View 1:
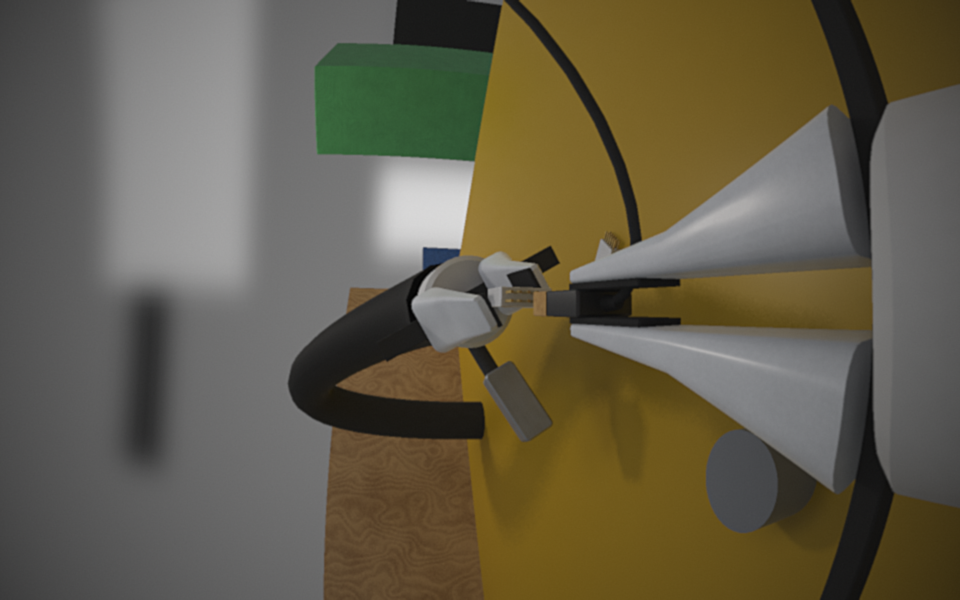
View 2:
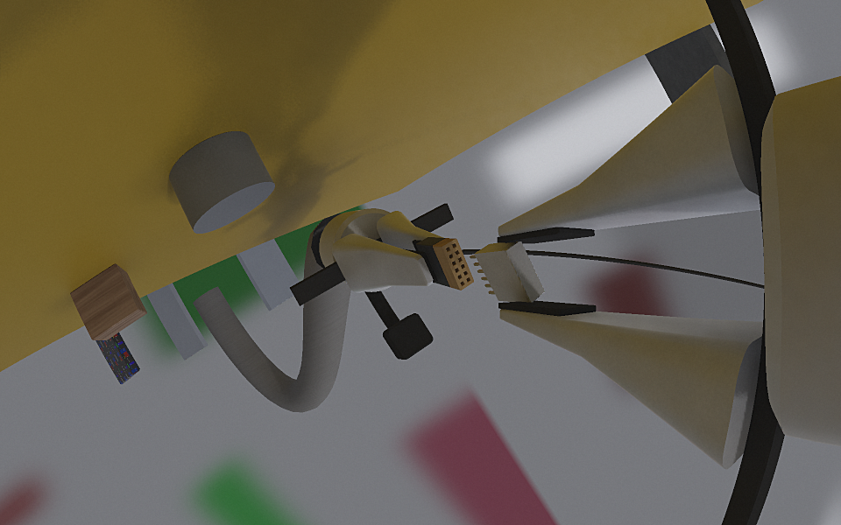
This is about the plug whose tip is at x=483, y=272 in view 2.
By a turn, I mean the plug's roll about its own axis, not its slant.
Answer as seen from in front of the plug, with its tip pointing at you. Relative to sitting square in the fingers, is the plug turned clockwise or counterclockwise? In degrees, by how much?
30° clockwise
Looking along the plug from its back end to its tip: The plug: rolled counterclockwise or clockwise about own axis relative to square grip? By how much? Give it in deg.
30° counterclockwise
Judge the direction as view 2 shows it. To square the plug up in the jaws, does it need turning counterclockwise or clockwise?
Clockwise
